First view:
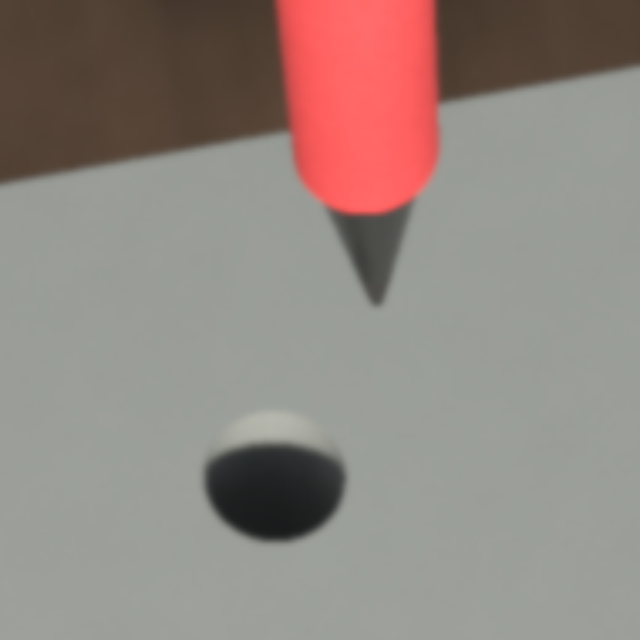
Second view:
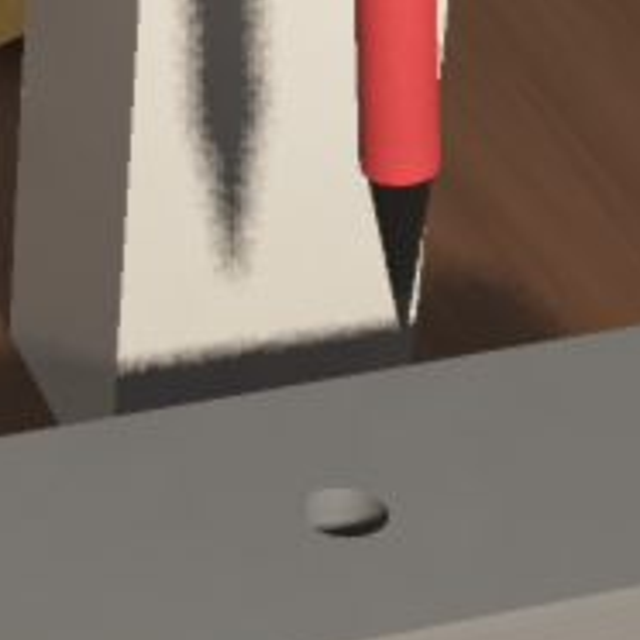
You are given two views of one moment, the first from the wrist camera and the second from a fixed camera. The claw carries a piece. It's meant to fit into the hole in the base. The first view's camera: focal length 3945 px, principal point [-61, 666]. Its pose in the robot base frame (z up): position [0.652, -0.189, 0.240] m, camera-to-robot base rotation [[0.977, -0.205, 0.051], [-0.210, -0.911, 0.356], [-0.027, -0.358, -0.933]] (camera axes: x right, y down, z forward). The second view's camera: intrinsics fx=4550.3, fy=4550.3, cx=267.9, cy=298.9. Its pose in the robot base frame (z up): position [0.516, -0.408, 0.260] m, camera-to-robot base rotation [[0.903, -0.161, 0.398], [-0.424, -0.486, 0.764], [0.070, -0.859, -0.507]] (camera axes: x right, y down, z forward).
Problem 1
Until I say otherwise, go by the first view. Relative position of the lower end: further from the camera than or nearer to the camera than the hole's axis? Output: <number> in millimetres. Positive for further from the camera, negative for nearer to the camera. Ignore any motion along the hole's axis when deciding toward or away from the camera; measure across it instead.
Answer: 3
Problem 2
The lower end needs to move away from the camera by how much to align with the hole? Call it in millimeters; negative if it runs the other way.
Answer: -3
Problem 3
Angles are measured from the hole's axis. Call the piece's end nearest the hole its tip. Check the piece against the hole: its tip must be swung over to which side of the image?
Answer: Left
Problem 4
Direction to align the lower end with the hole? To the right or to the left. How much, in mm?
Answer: Left, 4 mm
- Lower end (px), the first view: [376, 300]
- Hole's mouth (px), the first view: [274, 476]
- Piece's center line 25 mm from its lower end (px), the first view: [359, 66]
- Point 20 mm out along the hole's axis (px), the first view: [294, 323]
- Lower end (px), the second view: [403, 327]
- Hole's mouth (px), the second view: [344, 512]
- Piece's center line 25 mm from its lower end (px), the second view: [397, 84]
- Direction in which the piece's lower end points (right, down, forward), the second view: [0.04, 0.85, 0.53]
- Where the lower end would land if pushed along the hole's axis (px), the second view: [386, 496]
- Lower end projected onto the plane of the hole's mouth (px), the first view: [352, 442]
